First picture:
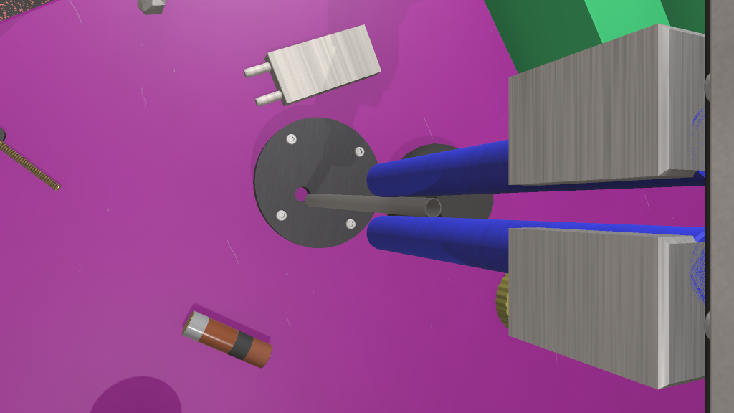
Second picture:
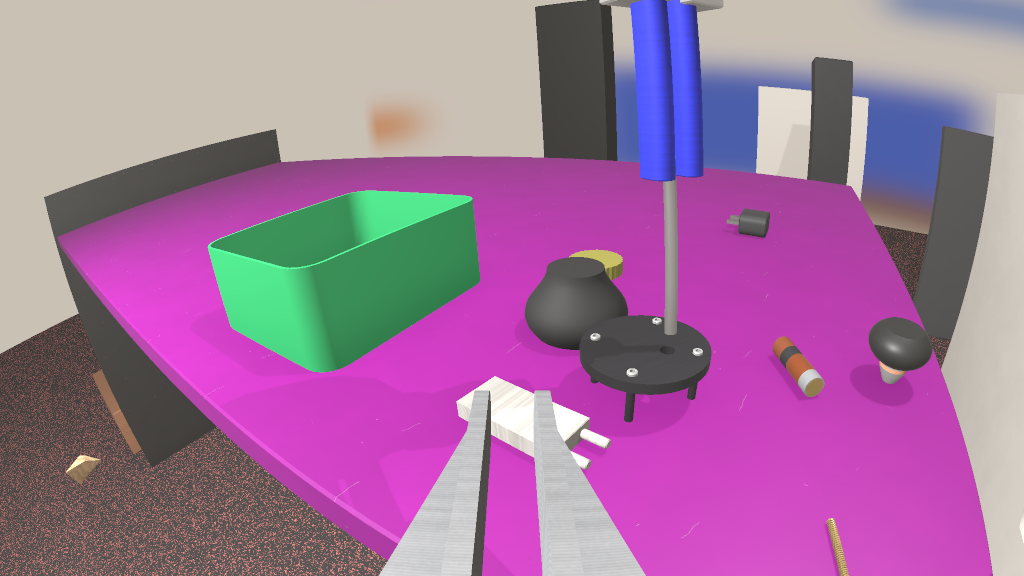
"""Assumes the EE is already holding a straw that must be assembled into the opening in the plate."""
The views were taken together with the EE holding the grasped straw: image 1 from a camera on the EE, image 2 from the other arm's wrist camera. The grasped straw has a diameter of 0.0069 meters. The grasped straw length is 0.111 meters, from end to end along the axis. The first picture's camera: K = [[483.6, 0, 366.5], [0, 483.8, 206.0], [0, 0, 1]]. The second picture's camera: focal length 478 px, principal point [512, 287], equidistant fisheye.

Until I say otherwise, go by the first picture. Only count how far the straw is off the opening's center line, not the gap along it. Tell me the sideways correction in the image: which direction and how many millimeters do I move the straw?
Left, 2.2 mm

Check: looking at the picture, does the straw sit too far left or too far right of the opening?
Too far right

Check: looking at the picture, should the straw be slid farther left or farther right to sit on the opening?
Farther left

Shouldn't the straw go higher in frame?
Yes

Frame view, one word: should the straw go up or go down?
up

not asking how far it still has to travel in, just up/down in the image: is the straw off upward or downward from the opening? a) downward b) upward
a

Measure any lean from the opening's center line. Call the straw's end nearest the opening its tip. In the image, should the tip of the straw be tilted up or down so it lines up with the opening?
down

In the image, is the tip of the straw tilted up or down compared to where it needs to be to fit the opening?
up

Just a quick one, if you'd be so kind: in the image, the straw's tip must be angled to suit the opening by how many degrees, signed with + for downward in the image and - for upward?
+2°

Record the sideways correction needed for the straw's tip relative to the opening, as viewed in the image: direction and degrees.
Right, 7°

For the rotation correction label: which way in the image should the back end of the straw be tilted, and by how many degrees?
Left, 7°
